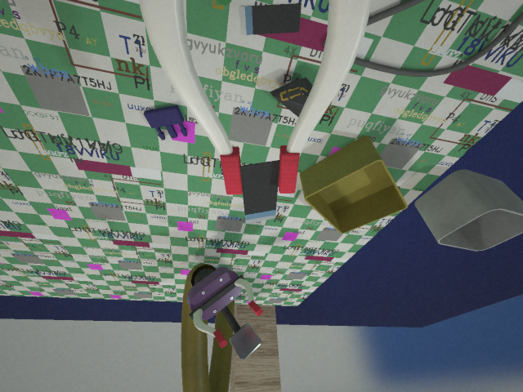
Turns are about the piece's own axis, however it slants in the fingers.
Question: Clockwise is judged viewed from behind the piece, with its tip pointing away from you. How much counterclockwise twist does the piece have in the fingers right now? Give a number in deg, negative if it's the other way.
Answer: 11
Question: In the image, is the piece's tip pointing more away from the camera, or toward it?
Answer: away
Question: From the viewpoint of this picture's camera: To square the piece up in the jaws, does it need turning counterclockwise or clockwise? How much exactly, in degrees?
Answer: clockwise, 11°
